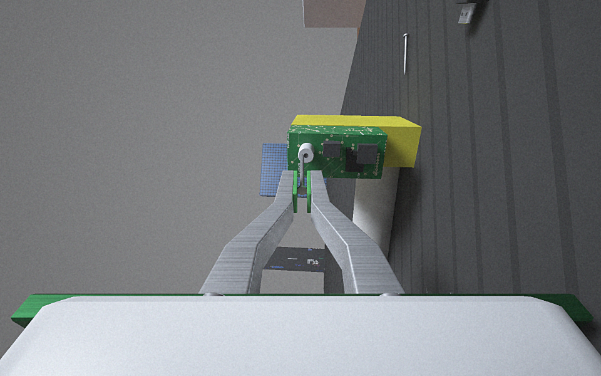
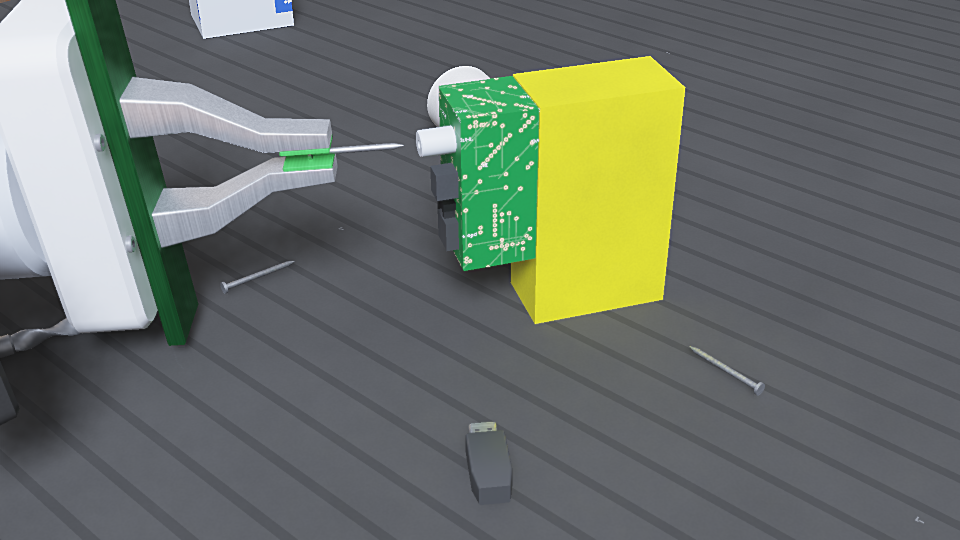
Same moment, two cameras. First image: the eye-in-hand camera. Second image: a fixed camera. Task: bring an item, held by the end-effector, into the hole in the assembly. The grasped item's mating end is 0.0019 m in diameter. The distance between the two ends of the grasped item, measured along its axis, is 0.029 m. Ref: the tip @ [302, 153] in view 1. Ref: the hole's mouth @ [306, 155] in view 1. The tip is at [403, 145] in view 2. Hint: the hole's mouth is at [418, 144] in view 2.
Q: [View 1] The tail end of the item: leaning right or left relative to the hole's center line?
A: Right

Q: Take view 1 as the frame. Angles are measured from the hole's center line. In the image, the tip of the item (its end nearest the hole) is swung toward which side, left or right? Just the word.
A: left

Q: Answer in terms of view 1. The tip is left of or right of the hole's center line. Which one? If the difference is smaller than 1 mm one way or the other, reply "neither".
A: Left

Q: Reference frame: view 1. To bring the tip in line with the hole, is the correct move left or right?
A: Right

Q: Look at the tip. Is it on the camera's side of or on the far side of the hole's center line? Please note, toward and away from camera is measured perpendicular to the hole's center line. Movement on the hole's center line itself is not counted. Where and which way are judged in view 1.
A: Camera's side

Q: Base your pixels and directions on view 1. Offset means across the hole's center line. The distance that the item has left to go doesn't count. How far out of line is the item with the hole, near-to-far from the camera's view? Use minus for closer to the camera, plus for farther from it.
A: -2.1 mm

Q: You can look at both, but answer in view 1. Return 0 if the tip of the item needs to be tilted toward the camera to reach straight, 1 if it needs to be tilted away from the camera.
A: 1
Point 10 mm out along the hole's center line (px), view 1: [304, 161]
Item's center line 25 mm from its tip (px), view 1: [302, 185]
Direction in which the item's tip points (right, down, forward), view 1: [0.00, -0.64, 0.77]
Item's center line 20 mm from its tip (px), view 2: [337, 150]
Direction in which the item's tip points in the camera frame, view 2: [1.00, -0.07, -0.02]
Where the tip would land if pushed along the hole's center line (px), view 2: [420, 142]
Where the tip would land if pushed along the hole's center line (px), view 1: [302, 150]

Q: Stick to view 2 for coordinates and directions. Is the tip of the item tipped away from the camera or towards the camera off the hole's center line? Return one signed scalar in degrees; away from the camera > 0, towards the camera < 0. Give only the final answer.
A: -16

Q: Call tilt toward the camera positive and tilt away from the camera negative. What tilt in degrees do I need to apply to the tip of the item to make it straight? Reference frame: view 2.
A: -16°
